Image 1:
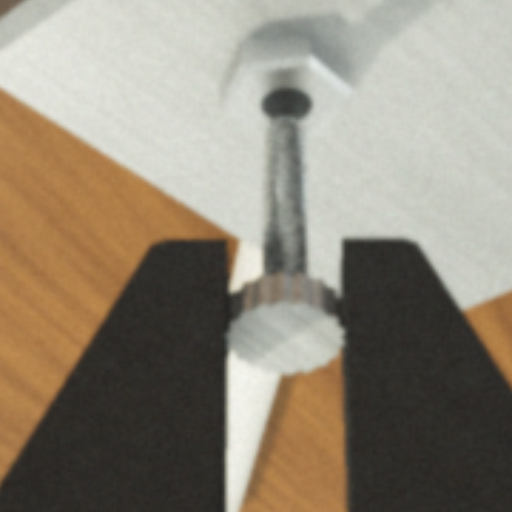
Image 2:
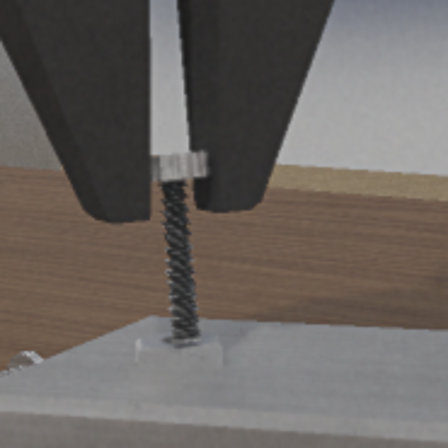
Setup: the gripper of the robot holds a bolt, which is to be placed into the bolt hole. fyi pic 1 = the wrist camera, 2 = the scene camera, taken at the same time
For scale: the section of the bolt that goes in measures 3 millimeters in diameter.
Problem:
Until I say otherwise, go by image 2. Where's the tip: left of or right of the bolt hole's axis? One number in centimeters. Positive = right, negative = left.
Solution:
+0.08

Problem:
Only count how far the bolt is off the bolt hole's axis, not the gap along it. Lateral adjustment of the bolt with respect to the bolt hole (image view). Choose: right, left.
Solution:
Left

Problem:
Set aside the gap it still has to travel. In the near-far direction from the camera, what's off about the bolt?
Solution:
It's too near the camera.

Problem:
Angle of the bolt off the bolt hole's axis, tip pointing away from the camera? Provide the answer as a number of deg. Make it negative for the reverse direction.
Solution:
-6

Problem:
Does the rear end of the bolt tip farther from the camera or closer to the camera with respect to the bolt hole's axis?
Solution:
Farther

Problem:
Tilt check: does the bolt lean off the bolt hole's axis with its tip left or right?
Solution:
Right

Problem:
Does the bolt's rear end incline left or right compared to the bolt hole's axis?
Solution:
Left
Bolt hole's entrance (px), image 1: [286, 105]
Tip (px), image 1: [284, 131]
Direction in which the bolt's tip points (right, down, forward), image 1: [-0.02, -0.76, 0.65]
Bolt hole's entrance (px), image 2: [178, 339]
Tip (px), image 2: [186, 340]
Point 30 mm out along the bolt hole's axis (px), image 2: [167, 32]
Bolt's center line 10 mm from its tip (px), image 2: [177, 237]
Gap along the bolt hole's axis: 0.03 cm
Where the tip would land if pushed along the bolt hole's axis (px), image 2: [186, 344]
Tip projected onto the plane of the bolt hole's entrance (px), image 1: [284, 127]
